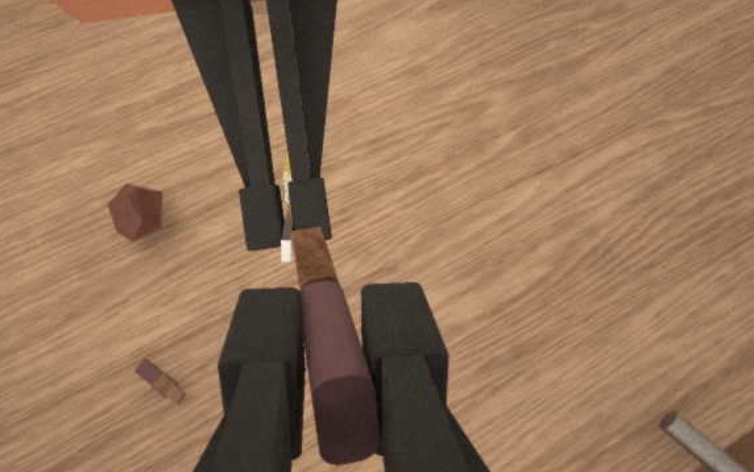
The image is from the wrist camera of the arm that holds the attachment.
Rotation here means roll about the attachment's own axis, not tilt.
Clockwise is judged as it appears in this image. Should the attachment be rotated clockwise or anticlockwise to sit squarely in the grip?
clockwise
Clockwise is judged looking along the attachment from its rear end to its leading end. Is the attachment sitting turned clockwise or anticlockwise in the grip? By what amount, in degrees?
3.8 deg anticlockwise
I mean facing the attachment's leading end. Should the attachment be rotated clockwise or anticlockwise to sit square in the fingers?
anticlockwise
